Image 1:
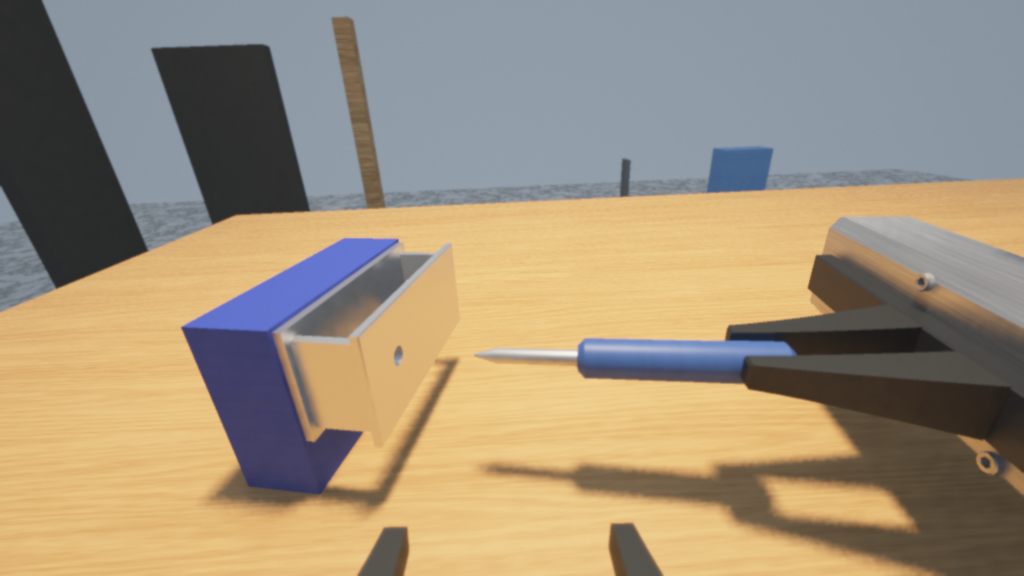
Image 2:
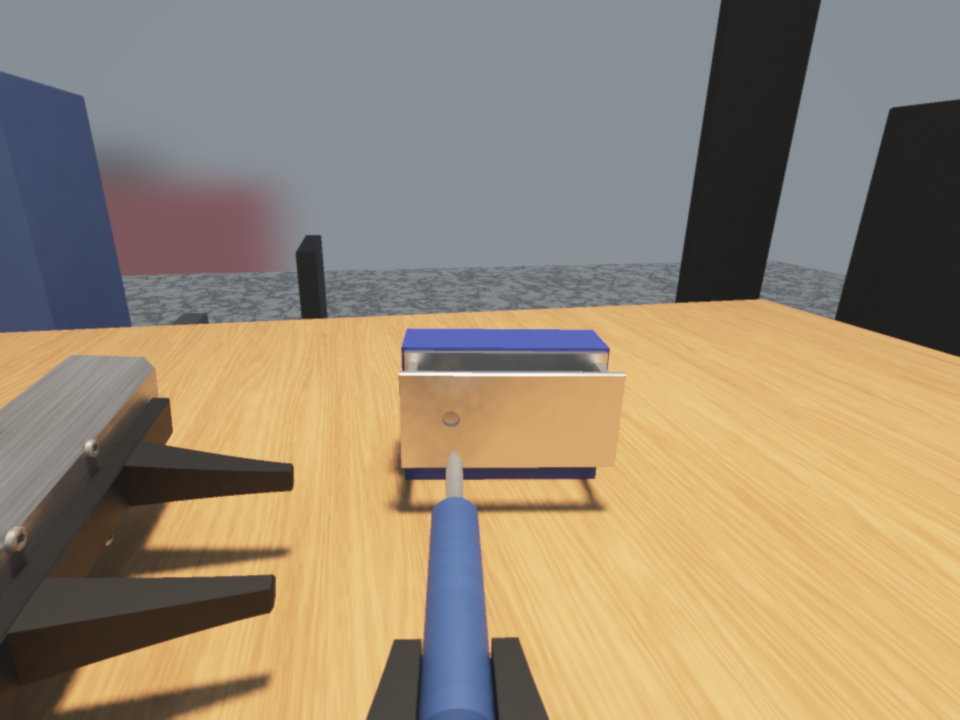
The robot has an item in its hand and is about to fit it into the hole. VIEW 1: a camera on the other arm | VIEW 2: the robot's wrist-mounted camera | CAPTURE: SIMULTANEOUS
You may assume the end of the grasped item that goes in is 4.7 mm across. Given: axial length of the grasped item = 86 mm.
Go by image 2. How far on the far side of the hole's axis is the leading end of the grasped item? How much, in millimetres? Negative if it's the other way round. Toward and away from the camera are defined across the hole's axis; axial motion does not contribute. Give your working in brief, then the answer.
Image 2: tip at [454, 451], hole at [451, 419]
Image 1: tip at [473, 355], hole at [398, 355]
Let g be the gap along the axis, d the offset away from image 2's camera, and s the offset to the right in image 2
s ≈ 1.0 mm
In image 2 it looks 9.5 mm out along the axis: 0.45 g + 0.89 d - 0.01 s = 9.5
In image 1 it looks 21.2 mm out along the axis: 0.91 g + 0.24 d + 0.35 s = 21.2
Solving: g = 23.2 mm, d = -1.0 mm
So: -1.0
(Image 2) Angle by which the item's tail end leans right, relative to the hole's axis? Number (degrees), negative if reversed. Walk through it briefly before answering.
Tip at [454, 451]
50 mm back along its center line: [455, 569]
If it were straight, that would be at [454, 575]
The difference has a component of 0.3 px right
At about 4.85 px/mm, that's 0.3 / 4.85 = 0.1 mm
Its tail end leans asin(0.1 / 50) = 0° that way
So: 0
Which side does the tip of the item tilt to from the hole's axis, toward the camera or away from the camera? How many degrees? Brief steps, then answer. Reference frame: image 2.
If it were straight, the item would be seen about 30° from end-on
It's seen about 29° from end-on
Its tail end leans 30 - 29 = 1° toward the camera, so its tip points away from the camera
So: away, 1°
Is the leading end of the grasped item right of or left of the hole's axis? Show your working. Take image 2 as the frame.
Tip at [454, 451], hole at [451, 419]
Gap along the axis ≈ 23.2 mm
Pushed straight in, it lands at [453, 416]
Its miss has a component of 2.9 px right
Scale that way ≈ 2.91 px/mm
Offset = 2.9 / 2.91 = 1.0 mm
So: right
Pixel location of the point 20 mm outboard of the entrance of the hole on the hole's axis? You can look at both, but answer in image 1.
[462, 359]
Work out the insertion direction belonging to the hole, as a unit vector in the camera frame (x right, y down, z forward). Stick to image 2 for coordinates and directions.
[-0.03, -0.33, 0.94]
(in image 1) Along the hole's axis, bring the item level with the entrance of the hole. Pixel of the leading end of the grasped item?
[399, 351]
